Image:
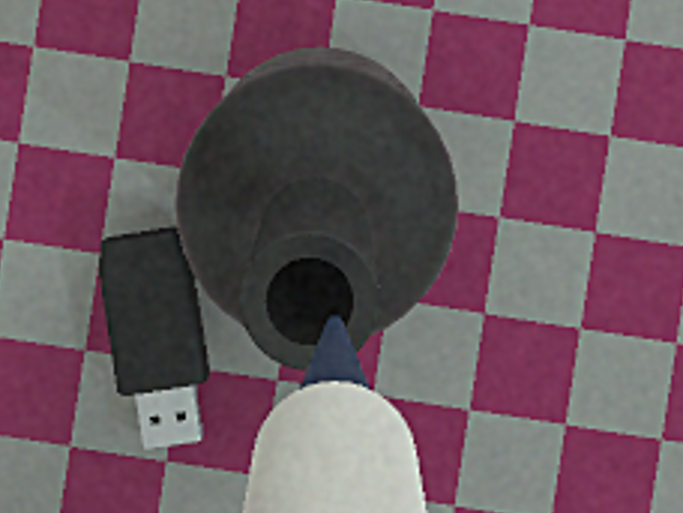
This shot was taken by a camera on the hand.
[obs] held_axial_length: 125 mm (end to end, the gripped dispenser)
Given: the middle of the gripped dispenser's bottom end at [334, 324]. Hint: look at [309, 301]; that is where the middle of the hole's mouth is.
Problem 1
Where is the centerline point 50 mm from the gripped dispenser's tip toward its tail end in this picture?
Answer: [334, 479]

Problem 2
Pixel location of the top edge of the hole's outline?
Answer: [309, 257]

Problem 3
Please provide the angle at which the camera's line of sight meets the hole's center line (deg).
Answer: 12.5 degrees

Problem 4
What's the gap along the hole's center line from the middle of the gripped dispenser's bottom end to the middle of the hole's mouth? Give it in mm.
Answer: Hard to tell when looking along the axis: about 3 to 22 mm. A look from the side would settle it.

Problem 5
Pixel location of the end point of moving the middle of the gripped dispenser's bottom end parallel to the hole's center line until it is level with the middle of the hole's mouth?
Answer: [334, 305]

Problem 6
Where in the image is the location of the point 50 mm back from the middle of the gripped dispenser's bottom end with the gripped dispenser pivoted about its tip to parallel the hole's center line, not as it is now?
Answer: [335, 479]

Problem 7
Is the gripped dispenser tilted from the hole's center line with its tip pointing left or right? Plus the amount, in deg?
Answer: right, 0.1 degrees

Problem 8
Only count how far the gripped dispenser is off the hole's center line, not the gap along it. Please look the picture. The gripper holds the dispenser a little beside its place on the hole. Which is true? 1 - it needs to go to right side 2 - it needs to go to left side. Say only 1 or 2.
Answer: 2

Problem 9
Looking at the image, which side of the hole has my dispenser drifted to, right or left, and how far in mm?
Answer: Right, 2.9 mm
